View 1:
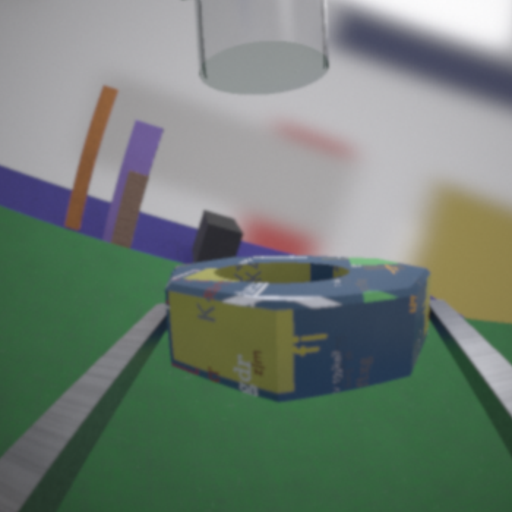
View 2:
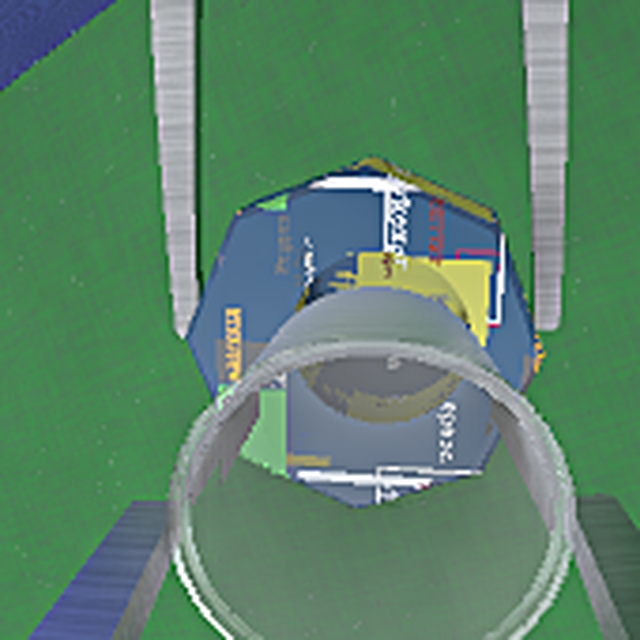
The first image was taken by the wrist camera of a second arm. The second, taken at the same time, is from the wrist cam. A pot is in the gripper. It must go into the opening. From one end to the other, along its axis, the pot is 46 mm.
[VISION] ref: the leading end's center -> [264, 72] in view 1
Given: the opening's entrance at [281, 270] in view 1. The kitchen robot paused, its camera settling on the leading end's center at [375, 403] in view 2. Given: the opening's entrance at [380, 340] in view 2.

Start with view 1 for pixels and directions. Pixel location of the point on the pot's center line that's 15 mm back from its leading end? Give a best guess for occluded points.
[262, 32]
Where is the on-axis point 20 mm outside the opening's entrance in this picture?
[281, 208]
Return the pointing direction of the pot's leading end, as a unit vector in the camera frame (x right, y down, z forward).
[0.09, 1.00, -0.03]
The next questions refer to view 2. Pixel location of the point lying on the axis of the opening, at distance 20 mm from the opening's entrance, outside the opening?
[372, 367]
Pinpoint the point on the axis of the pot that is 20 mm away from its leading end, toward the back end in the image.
[373, 451]
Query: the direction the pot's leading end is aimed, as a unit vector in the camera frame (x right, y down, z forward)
[0.01, -0.18, 0.98]
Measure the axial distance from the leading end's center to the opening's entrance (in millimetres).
63
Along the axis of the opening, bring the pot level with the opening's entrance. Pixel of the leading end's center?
[400, 305]
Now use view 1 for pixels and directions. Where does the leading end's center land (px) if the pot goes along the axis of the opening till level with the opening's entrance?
[262, 274]
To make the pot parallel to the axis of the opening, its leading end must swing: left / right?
Left
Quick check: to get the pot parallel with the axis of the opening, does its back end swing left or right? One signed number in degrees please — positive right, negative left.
4.8
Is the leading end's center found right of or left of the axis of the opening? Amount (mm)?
6 mm left
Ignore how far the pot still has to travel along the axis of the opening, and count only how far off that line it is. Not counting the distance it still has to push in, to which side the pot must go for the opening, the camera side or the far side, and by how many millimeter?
To the far side, 8 mm.
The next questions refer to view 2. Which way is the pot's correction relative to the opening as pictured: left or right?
Left
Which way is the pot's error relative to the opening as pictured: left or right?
Right
